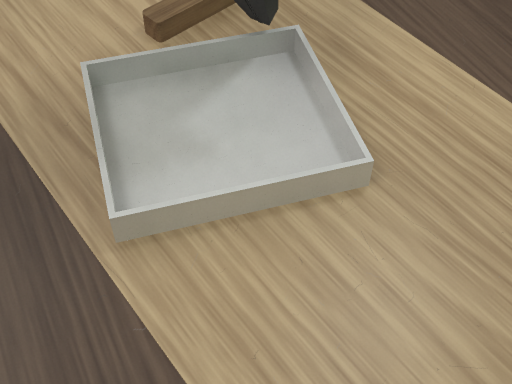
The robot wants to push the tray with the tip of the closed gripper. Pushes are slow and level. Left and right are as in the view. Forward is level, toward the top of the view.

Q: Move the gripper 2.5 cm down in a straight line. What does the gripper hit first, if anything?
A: The tray
